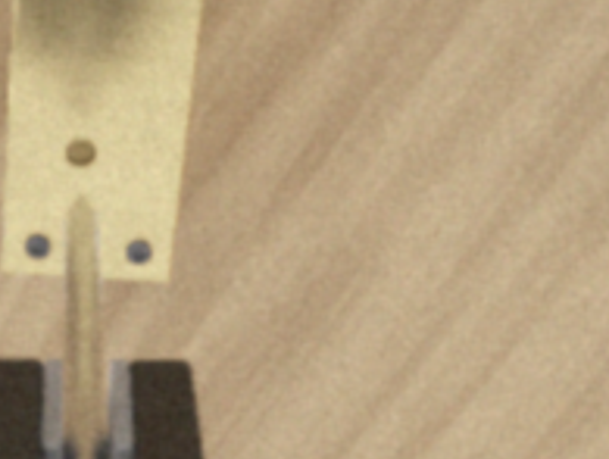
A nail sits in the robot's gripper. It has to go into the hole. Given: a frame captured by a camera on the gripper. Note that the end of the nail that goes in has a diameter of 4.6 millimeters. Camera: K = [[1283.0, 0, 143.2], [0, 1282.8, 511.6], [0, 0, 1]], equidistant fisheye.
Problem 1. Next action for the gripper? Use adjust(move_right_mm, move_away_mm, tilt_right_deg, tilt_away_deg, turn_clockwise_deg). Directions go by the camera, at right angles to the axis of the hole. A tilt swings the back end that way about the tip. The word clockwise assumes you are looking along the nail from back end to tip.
adjust(0.0, 0.0, 0, 0, 0)
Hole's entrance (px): x=81, y=153
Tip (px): x=81, y=196
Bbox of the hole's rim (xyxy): [64, 138, 97, 167]
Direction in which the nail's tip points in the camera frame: [-0.05, -0.64, 0.77]
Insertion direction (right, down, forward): [-0.05, -0.64, 0.77]
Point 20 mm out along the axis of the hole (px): x=81, y=211
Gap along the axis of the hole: 15.1 mm
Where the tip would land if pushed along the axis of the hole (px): x=81, y=153
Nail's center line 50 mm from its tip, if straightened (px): x=84, y=399
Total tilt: 0°
